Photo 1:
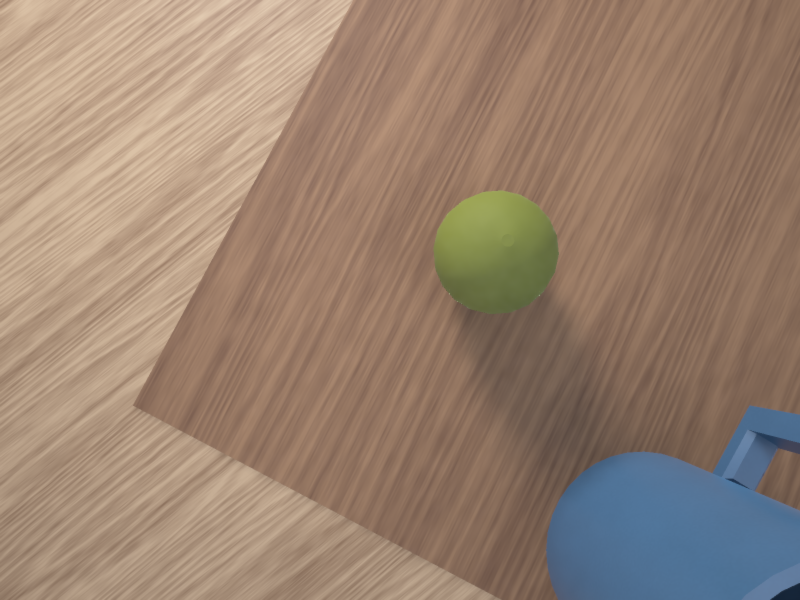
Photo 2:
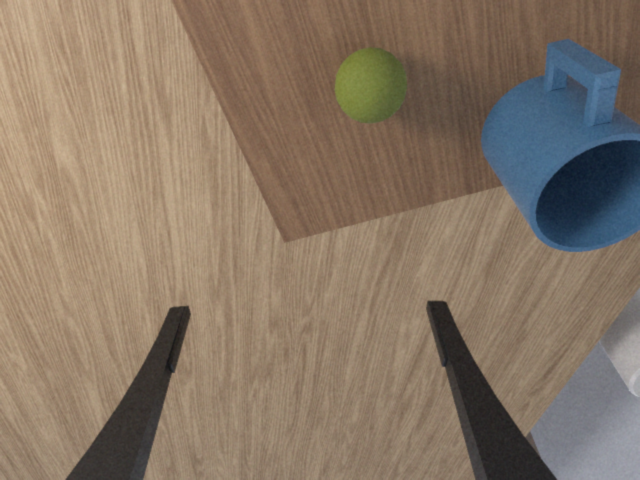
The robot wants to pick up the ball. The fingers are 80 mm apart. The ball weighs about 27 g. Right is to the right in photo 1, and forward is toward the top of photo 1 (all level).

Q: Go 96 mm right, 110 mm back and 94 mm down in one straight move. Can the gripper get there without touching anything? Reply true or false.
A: true
